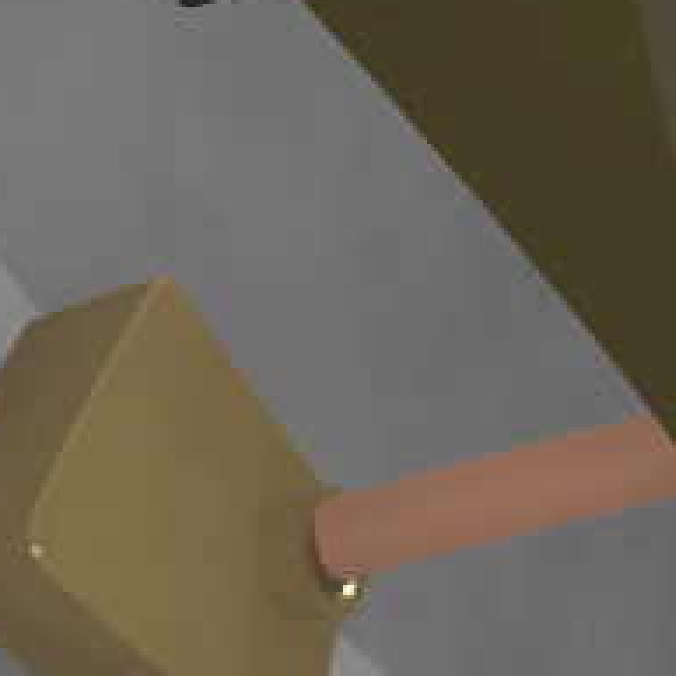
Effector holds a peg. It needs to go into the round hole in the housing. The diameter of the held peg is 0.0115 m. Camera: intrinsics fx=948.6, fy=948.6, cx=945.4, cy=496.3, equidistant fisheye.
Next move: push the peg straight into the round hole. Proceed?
Not yet. Tilt the peg's tail end 8° toward the bottom of the picture and 7° to the near side, pivoting on its leading end. Shift the peg 1.5 mm toward the bottom of the picture and 4.0 mm to the far side. Then slide it straight in.
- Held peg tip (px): [330, 541]
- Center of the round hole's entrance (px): [335, 552]
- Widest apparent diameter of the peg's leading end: 72 px
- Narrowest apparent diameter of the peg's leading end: 31 px
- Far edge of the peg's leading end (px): [345, 541]
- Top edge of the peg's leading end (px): [323, 506]
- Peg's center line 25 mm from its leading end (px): [486, 499]
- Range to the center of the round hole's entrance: 14.5 cm
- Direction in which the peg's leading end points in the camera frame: [-0.96, 0.23, -0.16]
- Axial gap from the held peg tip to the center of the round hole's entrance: 2.1 mm
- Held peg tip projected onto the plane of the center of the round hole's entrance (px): [319, 543]
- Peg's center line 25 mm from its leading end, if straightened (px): [482, 524]
